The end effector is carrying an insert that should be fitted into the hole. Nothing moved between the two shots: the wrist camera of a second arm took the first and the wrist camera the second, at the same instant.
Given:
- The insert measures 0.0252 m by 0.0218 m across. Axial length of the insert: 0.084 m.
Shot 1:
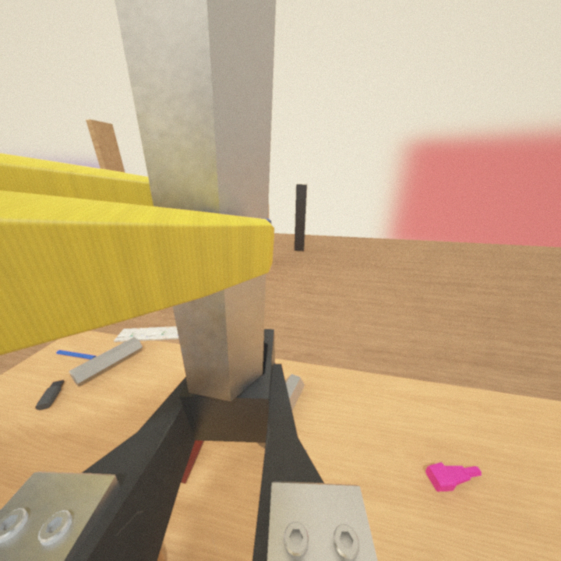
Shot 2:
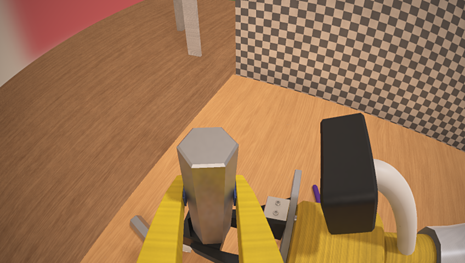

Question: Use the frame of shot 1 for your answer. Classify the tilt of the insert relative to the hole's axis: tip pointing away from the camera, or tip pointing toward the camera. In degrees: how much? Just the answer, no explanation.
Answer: Toward, 1°
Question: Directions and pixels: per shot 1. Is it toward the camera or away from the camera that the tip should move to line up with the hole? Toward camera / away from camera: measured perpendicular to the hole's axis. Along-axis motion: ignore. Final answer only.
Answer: Away
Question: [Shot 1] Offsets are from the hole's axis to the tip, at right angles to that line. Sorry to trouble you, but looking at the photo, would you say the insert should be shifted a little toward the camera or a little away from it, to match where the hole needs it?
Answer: away
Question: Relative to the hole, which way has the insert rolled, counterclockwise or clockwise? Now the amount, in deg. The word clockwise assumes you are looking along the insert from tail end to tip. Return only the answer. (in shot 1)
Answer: Counterclockwise, 22°
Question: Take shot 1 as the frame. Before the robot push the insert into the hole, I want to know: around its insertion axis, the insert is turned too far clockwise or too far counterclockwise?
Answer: Too far counterclockwise
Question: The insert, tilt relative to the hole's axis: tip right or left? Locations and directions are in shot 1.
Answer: Left
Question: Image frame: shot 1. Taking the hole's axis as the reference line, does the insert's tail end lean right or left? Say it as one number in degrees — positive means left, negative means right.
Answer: -4
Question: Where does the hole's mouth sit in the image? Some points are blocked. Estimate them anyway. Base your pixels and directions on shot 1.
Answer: (234, 357)
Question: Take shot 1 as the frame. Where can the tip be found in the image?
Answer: (224, 369)
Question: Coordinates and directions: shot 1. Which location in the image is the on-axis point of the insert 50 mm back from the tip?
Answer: (213, 212)
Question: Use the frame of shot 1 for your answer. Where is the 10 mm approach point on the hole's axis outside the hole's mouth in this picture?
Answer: (230, 336)
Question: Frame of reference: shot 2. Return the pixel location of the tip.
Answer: (212, 229)
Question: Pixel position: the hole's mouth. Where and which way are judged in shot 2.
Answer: (205, 225)
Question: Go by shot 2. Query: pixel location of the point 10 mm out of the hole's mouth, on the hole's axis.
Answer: (204, 220)
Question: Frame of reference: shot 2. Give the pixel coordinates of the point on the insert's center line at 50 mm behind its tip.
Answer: (209, 191)
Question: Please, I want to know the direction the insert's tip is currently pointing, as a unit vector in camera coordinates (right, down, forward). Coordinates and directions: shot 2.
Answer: [-0.04, 0.73, 0.68]
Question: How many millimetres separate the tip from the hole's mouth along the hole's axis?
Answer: 1 mm
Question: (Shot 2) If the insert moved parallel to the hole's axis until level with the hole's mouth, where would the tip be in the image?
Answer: (212, 229)
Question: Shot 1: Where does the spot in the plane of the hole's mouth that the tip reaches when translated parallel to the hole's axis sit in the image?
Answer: (224, 370)
